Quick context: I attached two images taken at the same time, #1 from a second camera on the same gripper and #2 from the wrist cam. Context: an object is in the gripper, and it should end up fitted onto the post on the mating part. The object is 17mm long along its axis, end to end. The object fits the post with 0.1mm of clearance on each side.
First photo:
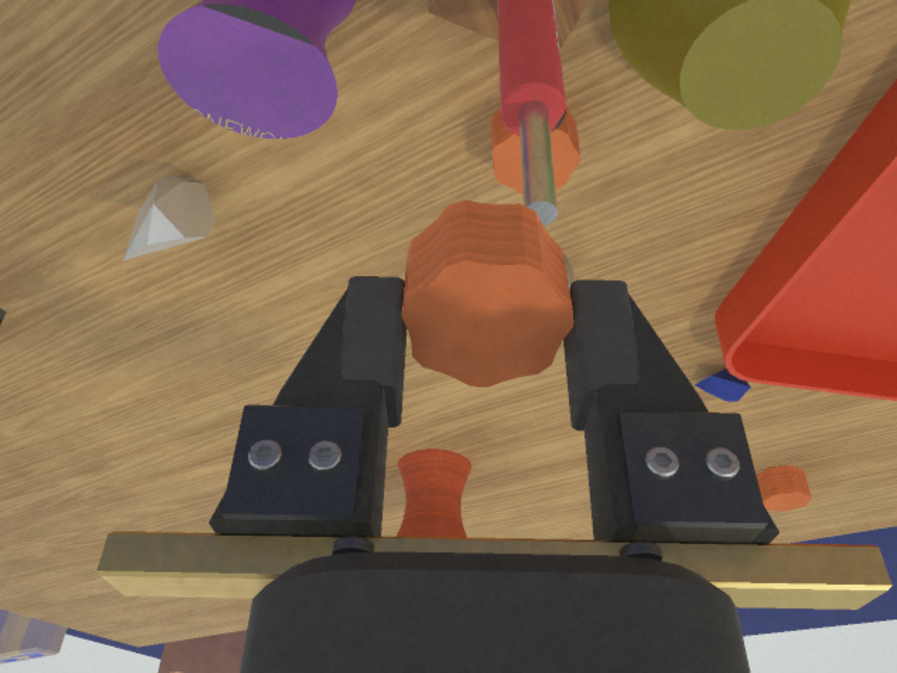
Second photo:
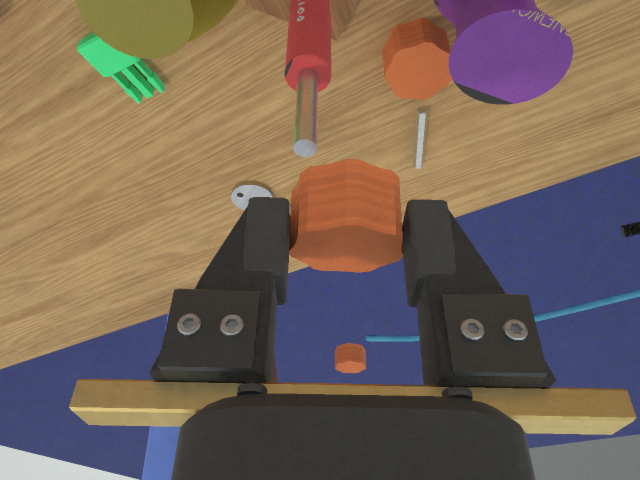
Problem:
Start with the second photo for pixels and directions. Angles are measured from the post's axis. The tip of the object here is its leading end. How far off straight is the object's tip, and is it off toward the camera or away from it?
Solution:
11°, toward the camera

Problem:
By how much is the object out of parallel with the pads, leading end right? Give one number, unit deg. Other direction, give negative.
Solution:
0

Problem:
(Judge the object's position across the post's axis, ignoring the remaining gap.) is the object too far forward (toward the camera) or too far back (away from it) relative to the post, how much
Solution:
too far back, 0.9 mm
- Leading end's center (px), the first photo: (484, 264)
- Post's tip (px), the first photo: (540, 213)
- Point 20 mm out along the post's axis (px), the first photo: (546, 293)
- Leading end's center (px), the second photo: (346, 189)
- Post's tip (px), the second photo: (305, 148)
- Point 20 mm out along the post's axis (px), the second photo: (303, 205)
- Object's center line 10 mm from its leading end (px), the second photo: (346, 224)
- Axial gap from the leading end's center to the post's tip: 14.0 mm
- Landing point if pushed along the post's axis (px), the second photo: (345, 150)
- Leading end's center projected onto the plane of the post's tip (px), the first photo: (484, 209)

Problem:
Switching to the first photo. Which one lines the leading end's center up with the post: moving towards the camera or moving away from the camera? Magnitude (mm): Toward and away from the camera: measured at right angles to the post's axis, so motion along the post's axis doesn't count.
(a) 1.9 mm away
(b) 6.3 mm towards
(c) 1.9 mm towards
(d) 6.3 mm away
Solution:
a

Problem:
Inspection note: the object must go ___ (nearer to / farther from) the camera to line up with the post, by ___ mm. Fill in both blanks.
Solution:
Farther from, 1.9 mm
